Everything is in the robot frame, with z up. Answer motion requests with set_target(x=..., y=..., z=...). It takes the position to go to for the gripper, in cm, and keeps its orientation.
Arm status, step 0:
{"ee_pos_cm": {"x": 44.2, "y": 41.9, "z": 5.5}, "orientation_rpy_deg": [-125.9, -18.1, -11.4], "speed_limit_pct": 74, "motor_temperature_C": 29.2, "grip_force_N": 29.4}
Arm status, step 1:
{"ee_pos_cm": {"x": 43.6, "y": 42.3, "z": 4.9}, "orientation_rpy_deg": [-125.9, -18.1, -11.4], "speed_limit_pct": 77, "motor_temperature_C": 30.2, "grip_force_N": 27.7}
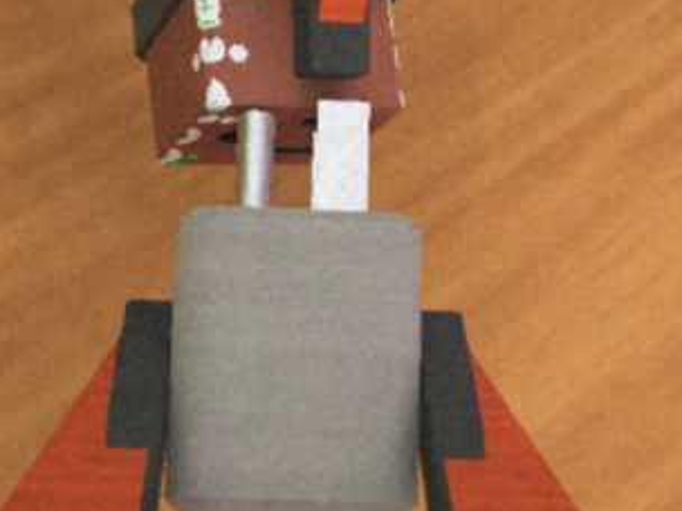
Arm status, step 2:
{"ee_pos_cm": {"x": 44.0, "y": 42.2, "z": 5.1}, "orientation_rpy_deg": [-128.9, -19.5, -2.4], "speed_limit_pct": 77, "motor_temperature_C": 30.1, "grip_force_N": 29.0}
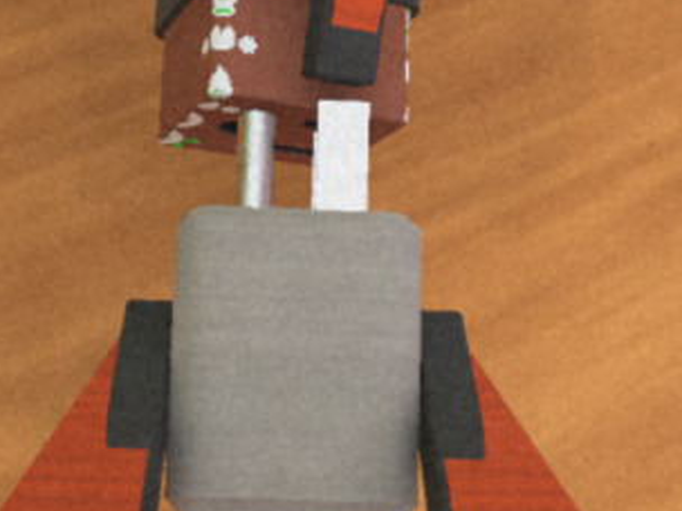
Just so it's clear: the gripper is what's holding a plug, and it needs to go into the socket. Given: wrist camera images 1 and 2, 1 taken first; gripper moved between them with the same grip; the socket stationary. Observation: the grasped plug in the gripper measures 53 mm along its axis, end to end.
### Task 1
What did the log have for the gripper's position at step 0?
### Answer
{"x": 44.2, "y": 41.9, "z": 5.5}
